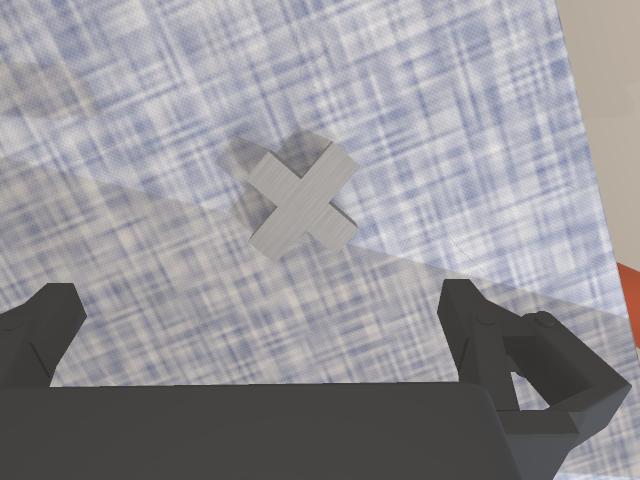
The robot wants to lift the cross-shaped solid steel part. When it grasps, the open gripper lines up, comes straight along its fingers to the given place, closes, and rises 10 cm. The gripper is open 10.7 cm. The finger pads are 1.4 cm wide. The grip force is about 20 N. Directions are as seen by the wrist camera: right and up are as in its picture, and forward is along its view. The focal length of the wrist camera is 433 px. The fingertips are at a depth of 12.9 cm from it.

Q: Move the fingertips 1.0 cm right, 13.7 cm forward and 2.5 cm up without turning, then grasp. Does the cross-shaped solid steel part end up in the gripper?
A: Yes
